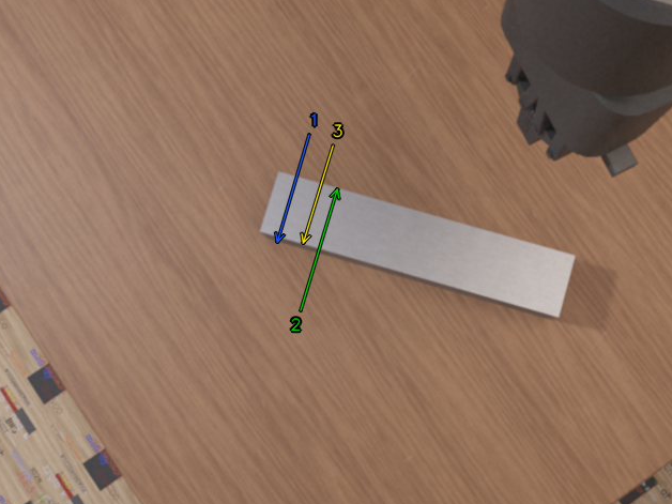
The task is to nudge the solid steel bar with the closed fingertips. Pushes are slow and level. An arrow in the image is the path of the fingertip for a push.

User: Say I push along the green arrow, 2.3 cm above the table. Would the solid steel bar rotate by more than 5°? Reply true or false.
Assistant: true
